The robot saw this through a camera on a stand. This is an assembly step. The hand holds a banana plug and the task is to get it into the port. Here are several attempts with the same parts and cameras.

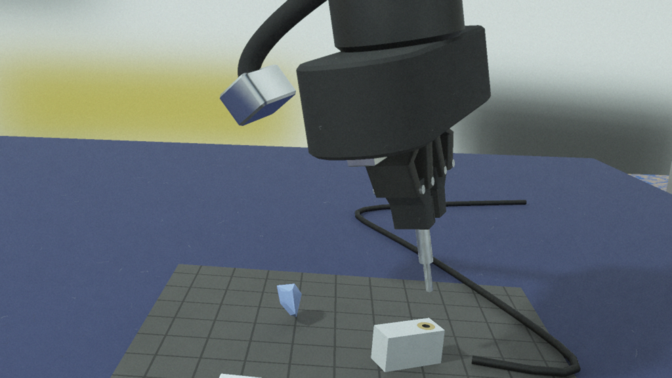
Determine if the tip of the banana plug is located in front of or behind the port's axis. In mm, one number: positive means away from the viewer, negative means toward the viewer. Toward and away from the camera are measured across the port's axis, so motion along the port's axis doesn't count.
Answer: 2
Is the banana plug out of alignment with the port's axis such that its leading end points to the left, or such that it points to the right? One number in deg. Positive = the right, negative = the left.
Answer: 12
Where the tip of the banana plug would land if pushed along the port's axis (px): (426, 325)
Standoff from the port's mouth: 21 mm

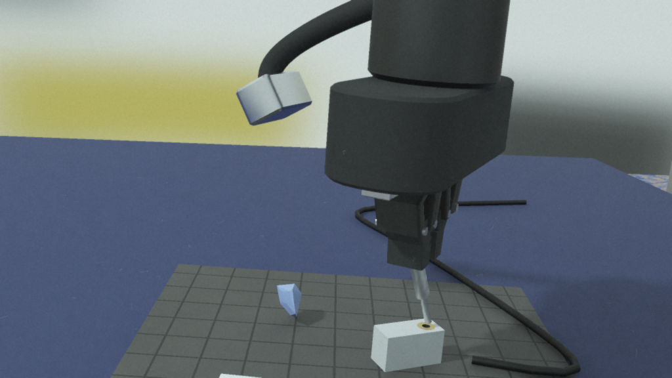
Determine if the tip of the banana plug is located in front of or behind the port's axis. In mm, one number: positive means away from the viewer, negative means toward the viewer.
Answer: 0
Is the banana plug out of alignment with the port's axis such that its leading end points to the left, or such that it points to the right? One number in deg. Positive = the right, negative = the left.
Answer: 15
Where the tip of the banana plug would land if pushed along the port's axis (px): (428, 326)
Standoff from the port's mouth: 2 mm
